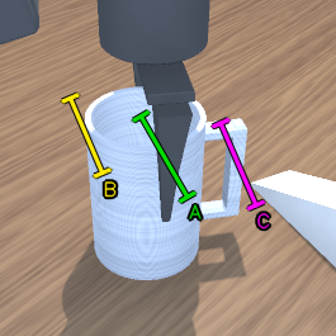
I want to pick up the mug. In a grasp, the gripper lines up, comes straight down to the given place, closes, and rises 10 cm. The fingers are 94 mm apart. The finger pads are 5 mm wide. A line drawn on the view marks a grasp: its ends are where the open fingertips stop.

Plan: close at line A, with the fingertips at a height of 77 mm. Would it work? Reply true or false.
true
